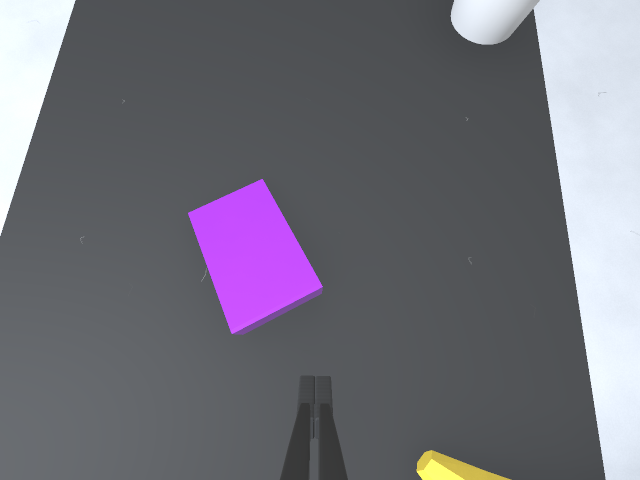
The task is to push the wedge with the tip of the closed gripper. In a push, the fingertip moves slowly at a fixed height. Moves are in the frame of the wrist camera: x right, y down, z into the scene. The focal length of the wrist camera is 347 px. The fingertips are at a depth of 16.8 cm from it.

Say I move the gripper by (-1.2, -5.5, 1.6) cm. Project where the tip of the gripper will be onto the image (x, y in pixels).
(292, 267)

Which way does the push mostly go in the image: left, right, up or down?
up

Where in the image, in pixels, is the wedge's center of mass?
(258, 265)

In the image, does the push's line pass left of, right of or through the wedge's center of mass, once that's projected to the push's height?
Right of it

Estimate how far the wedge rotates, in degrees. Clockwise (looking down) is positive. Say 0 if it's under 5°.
-17
